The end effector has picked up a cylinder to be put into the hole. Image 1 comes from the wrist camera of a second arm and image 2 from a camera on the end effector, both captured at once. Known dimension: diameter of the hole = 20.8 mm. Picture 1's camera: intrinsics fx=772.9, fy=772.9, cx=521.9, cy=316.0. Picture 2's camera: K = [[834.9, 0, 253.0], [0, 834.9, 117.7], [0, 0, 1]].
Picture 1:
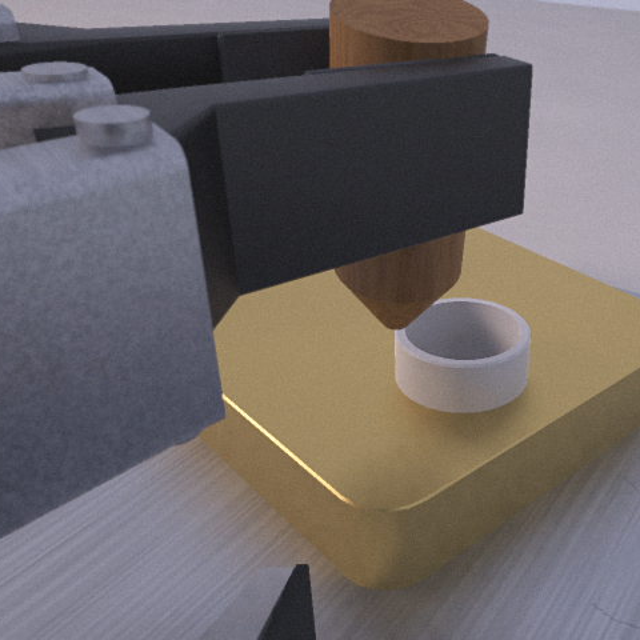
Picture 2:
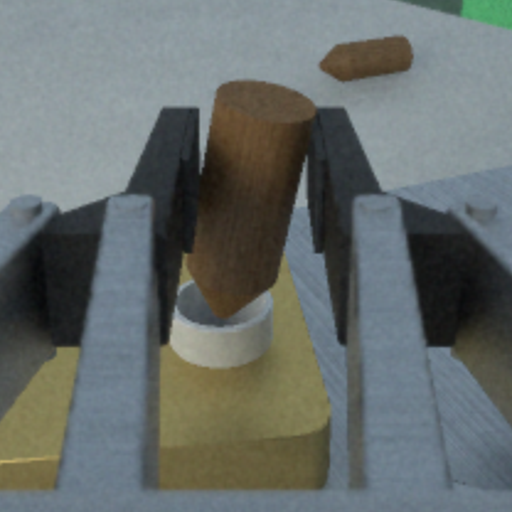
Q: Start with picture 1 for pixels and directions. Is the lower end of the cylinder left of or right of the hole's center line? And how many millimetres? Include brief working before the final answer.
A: Tip at [395, 321], hole at [463, 328]
Gap along the axis ≈ 6.7 mm
Pushed straight in, it lands at [396, 356]
Its miss has a component of 66.9 px left
Scale that way ≈ 5.82 px/mm
Offset = 66.9 / 5.82 = 11.5 mm
Final answer: left, 11.5 mm

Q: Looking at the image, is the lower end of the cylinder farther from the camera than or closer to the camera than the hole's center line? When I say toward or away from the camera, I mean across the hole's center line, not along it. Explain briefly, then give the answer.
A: Picture 1: tip at [395, 321], hole at [463, 328]
Picture 2: tip at [222, 312], hole at [220, 300]
Let g be the gap along the axis, d the offset away from picture 1's camera, and s the offset to the right in picture 1
s ≈ -11.5 mm
In picture 1 it looks 0.9 mm out along the axis: 0.86 g + 0.5 d + 0.02 s = 0.9
In picture 2 it looks 0.4 mm across the axis (right is positive): -0.8 d + 0.6 s = 0.4
Solving: g = 6.6 mm, d = -9.1 mm
Final answer: closer

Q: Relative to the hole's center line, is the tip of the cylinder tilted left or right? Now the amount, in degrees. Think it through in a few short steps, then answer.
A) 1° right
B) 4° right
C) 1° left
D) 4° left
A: Tip at [395, 321]
30 mm back along its center line: [403, 156]
If it were straight, that would be at [391, 140]
The difference has a component of 13.4 px right
At about 7.17 px/mm, that's 13.4 / 7.17 = 1.9 mm
Its tail end leans asin(1.9 / 30) = 4° that way, so its tip points left
Final answer: D

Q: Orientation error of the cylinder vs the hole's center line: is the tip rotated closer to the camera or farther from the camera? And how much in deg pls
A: farther, 10°
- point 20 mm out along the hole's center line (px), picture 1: [466, 225]
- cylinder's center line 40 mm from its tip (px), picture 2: [257, 145]
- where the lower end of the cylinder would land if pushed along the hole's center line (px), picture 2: [223, 338]
